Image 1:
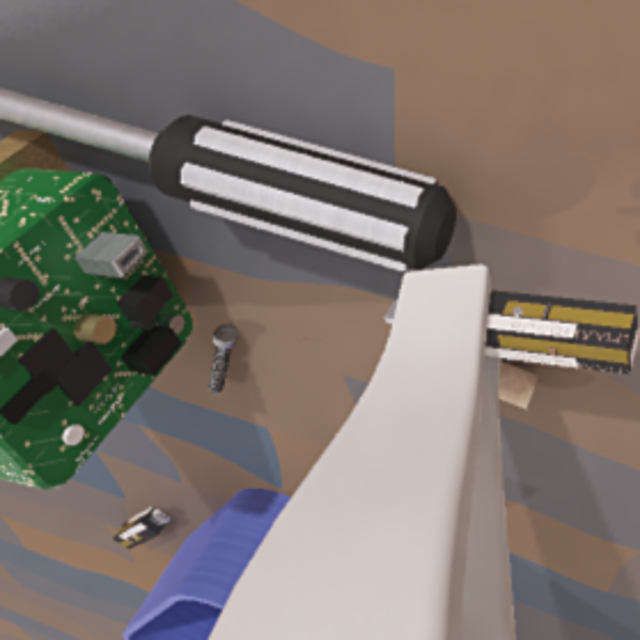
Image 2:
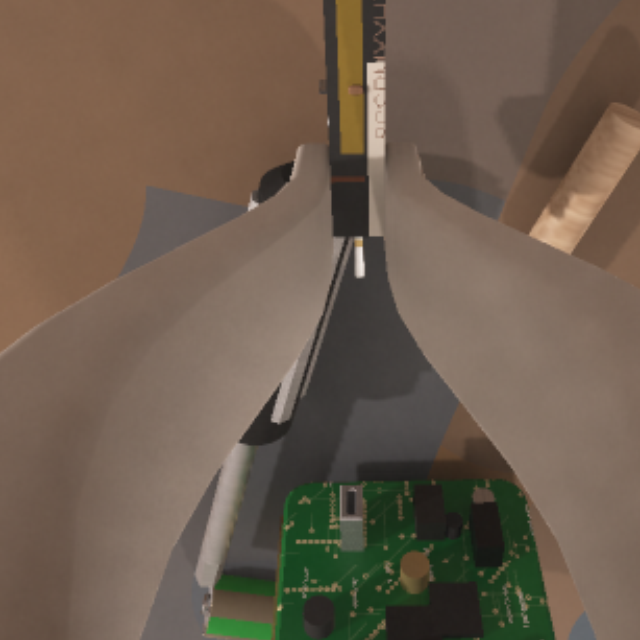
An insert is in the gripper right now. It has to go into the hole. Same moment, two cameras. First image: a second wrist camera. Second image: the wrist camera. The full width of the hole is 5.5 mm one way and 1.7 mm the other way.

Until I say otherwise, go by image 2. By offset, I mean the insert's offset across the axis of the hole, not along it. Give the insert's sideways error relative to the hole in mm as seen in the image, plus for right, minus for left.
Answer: +2 mm

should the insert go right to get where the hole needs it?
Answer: no

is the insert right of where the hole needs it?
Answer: yes

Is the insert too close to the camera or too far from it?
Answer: Too close

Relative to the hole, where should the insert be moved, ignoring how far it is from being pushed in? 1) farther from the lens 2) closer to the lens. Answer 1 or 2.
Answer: 1

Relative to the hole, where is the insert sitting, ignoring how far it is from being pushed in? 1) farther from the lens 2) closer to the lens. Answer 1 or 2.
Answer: 2
